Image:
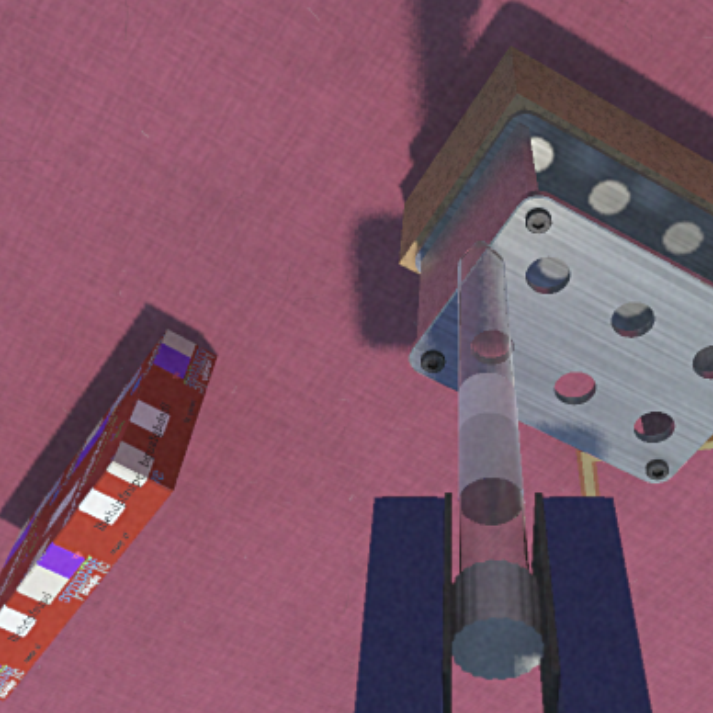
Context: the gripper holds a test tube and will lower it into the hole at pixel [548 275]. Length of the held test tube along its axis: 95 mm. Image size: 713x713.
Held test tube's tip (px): (480, 245)
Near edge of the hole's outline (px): (546, 256)
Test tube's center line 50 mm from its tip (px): (487, 407)
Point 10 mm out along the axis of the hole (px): (551, 301)
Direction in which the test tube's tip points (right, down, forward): [0.00, -0.47, 0.88]
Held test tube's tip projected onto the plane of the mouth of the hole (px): (479, 216)
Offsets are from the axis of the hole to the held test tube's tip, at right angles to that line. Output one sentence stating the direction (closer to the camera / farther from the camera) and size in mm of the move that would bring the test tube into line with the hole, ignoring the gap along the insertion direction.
Move it 17.0 mm farther from the camera.
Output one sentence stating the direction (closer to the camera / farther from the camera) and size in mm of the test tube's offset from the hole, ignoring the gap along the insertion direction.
The test tube is 17.0 mm closer to the camera.
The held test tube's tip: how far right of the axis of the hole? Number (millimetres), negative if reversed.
-13.8
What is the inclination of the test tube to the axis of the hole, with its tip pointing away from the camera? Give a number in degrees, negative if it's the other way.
0
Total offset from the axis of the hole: 21.8 mm
